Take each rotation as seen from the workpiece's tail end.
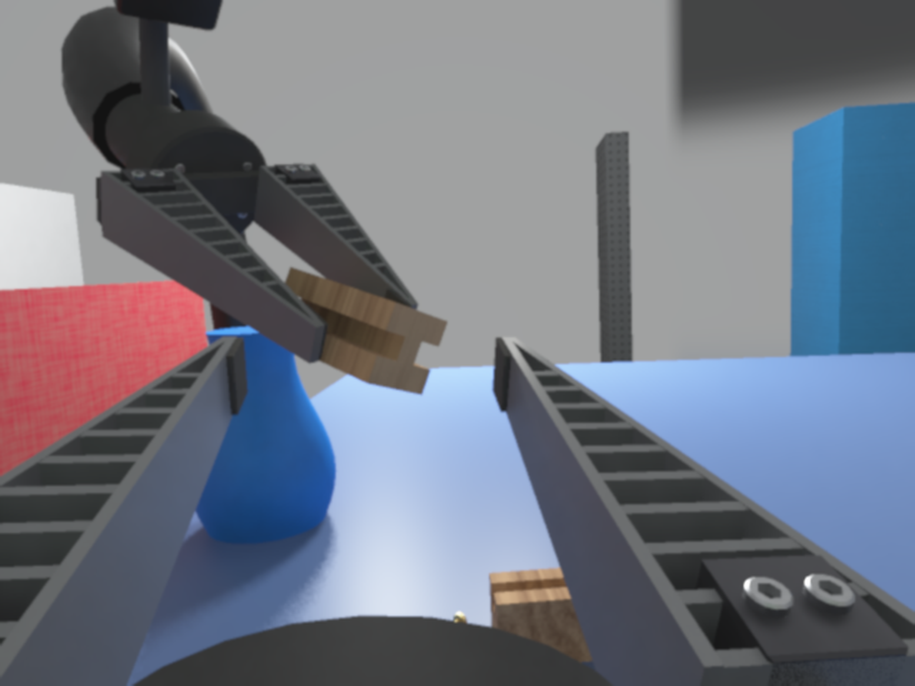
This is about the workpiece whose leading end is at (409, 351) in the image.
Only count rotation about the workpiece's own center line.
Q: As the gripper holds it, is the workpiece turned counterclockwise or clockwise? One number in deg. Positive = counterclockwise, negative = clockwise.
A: 24.9
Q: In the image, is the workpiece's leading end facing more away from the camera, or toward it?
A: Toward
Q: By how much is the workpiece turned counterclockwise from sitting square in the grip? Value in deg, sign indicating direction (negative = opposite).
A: 24.9
